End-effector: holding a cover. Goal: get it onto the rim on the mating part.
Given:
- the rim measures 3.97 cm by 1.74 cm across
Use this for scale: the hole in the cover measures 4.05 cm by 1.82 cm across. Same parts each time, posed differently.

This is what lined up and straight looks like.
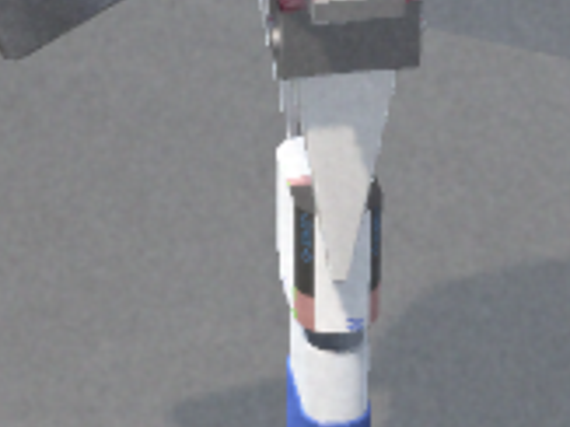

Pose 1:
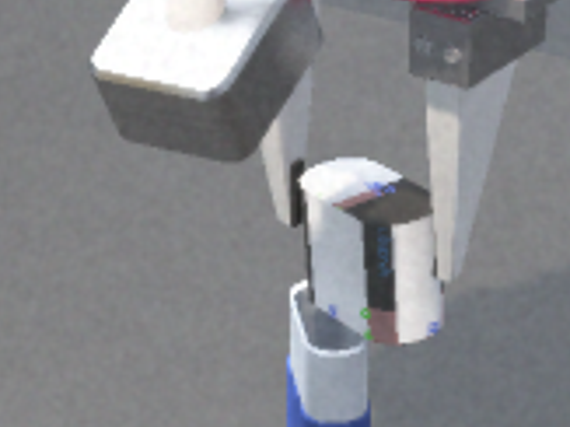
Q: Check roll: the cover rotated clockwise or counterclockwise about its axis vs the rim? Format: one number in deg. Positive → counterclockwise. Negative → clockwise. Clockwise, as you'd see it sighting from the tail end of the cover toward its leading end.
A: 24

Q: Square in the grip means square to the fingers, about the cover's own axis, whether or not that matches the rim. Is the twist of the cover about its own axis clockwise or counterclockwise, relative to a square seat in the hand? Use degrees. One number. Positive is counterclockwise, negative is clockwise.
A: -19

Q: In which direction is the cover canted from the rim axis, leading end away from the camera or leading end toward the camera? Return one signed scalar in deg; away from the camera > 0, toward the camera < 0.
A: -3

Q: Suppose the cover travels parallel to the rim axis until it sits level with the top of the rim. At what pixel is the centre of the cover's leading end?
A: (375, 316)

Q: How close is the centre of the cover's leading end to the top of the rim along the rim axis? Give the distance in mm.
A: 2.4 mm

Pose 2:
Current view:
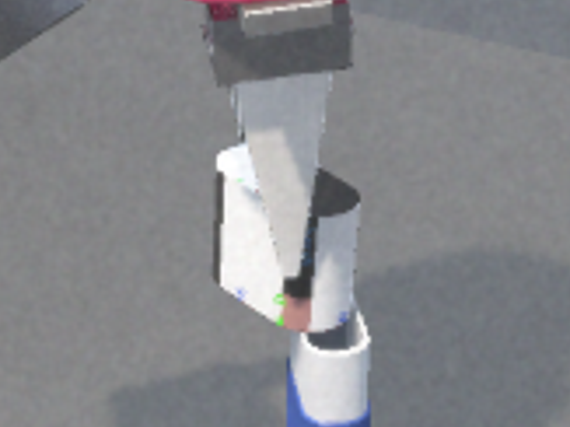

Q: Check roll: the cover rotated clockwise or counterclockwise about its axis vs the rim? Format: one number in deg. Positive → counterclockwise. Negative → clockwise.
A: 31

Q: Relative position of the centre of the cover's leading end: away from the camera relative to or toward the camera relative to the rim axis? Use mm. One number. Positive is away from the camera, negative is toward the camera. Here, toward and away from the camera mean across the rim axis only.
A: 10.5

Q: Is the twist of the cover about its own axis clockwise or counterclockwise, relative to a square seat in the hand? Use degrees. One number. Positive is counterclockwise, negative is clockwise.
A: 31

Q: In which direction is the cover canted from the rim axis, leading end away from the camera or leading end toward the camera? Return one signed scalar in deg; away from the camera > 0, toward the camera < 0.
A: -1

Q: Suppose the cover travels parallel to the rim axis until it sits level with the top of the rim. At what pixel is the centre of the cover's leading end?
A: (280, 297)

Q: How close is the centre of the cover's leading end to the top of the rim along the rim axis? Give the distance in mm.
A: 1.3 mm

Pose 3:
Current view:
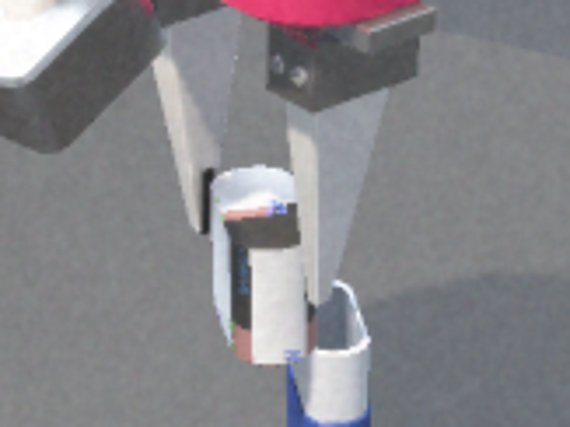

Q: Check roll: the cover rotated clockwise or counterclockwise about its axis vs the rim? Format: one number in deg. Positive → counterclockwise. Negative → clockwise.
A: 3

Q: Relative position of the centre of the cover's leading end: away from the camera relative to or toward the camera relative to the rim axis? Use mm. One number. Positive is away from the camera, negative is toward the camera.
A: -2.0

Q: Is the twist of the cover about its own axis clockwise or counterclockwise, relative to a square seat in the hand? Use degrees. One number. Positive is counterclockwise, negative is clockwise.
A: -28

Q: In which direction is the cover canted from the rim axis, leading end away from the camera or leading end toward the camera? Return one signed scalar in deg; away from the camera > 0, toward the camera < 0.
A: 0

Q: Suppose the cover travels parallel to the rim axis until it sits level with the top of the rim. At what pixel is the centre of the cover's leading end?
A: (264, 321)

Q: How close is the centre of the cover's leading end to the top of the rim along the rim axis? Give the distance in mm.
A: 0.2 mm

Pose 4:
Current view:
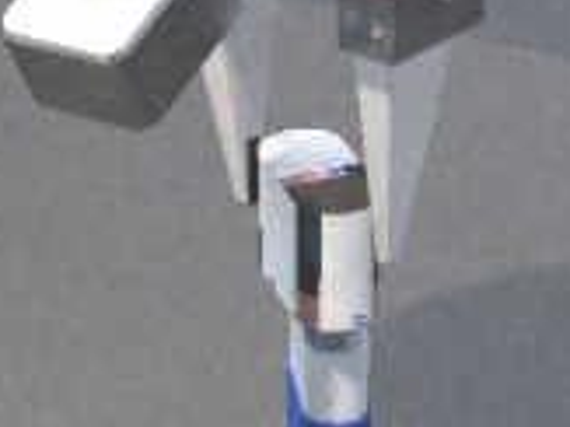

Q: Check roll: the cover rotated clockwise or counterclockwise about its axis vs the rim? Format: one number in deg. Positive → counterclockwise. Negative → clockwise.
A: 11

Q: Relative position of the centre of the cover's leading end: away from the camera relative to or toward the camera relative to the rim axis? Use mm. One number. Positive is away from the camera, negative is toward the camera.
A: -4.7

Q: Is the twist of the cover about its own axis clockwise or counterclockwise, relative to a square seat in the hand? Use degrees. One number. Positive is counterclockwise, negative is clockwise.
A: -27

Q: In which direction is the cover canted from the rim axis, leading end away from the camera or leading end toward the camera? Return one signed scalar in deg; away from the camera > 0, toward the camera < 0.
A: 2

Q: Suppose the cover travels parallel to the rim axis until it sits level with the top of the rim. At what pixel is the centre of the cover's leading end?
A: (317, 326)

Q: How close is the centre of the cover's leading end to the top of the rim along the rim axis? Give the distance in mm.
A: 12.1 mm

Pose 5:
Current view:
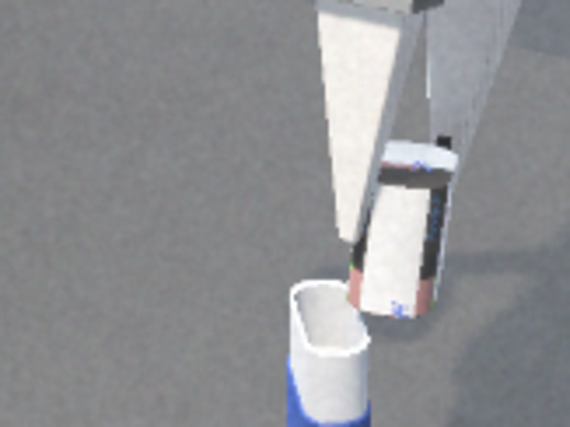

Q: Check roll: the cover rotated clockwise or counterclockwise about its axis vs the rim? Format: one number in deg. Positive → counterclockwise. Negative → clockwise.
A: -17

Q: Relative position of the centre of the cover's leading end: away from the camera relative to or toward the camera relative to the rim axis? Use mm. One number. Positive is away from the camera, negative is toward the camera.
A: 4.2

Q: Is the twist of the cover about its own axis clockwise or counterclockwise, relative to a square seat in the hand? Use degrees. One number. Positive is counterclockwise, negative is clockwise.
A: 23

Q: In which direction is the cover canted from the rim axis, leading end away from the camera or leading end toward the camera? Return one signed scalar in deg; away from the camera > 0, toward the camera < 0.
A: -12

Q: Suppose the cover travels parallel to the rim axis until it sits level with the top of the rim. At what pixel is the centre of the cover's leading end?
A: (393, 308)

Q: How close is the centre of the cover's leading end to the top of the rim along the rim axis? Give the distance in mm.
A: 5.8 mm
